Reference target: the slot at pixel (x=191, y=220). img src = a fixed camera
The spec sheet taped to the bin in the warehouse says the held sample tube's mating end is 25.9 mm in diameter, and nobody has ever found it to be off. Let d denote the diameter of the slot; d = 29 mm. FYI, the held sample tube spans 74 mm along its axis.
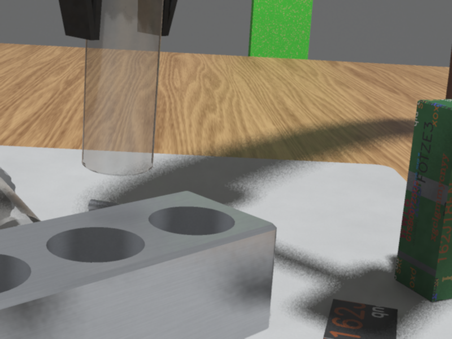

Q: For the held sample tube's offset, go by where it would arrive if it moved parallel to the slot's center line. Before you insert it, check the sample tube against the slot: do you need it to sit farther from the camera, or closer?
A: Closer
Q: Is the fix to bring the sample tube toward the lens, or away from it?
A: Toward the lens, 29 mm.
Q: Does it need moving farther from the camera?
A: No.
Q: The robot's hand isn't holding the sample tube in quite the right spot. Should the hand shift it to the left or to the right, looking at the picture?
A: It should shift it to the right.
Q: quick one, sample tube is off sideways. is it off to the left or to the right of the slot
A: to the left
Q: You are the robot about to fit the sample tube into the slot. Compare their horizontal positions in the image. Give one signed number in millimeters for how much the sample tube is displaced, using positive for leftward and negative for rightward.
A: +27 mm
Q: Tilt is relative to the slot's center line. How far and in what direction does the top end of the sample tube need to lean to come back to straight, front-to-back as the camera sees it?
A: 2° away from the camera
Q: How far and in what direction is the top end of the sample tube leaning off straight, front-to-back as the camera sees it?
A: 2° toward the camera
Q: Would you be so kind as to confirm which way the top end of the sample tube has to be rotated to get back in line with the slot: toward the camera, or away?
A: Away
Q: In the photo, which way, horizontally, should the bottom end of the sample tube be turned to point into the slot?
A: Right
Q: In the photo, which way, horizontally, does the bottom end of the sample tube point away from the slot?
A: Left
